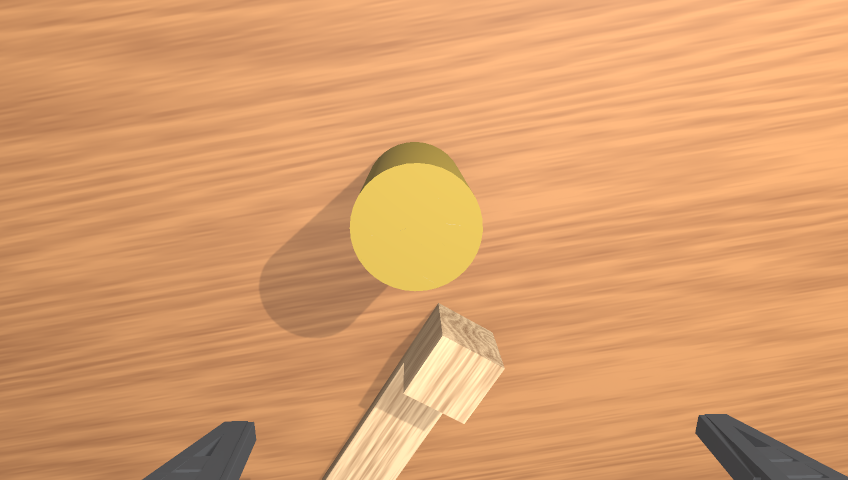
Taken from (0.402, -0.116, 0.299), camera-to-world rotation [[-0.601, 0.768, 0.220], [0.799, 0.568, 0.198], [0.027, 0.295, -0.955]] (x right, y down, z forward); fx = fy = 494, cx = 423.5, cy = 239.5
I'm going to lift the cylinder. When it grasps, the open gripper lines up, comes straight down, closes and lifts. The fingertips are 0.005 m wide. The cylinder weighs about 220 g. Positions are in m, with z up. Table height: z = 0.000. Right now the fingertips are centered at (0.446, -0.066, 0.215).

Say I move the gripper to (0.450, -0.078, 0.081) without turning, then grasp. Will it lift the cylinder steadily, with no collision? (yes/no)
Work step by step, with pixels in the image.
Open fingertips: (315, 229) and (511, 228)
Their height above the table: 0.081 m
Way in: clear.
The fingers overlap it by 0.005 m from their tips.
Width at the pads: 0.059 m
Once gripped, the pads press on it head-on.
Weight: about 220 g
Center of mass: (415, 207), 0.002 m horizontally from the middle of where it's gripped
The pads can hold that.
Answer: yes
